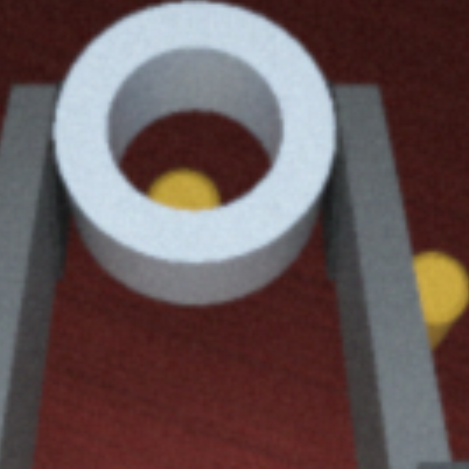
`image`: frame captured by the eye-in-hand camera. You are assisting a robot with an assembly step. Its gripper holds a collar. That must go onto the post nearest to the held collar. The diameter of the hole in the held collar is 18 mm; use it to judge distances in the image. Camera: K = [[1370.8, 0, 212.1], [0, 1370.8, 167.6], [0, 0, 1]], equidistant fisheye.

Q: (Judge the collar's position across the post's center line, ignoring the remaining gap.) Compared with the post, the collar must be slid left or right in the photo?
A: Left
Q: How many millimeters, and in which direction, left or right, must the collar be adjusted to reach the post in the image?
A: 1 mm, left
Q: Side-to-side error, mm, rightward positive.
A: 1 mm
